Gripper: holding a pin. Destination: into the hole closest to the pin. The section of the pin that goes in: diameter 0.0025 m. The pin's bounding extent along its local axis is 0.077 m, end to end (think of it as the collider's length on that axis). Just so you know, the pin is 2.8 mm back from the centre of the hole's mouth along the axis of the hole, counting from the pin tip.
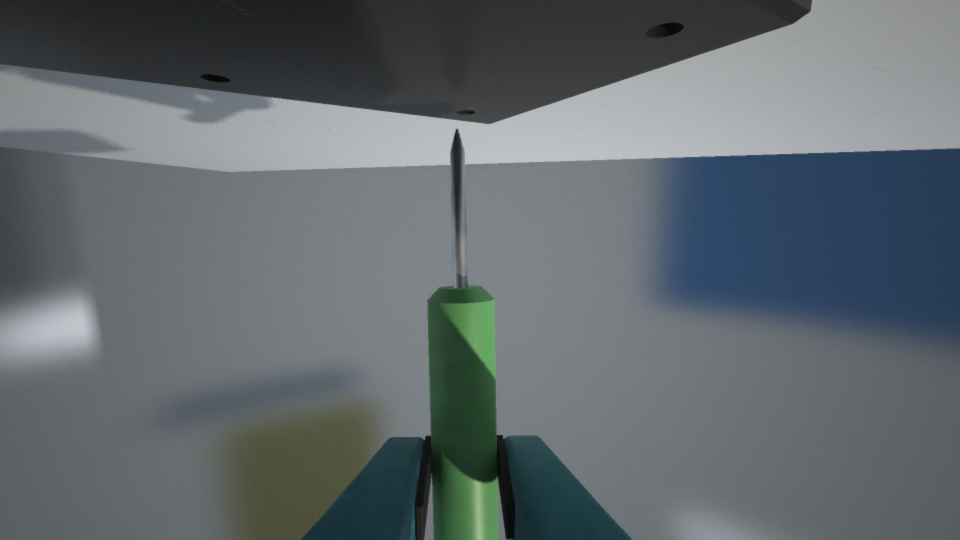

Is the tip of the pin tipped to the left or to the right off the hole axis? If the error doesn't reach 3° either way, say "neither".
neither
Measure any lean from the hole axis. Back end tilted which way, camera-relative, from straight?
Toward the camera.
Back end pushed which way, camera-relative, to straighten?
Away from the camera.
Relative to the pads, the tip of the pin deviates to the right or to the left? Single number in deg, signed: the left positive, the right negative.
1
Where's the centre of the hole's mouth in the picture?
(465, 112)
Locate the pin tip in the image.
(456, 129)
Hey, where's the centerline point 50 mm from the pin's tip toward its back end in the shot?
(463, 426)
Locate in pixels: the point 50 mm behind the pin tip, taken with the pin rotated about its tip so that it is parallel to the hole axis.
(459, 412)
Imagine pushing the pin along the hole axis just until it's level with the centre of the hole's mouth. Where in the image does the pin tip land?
(456, 111)
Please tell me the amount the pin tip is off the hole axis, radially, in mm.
2 mm
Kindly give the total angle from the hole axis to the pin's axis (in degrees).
6°
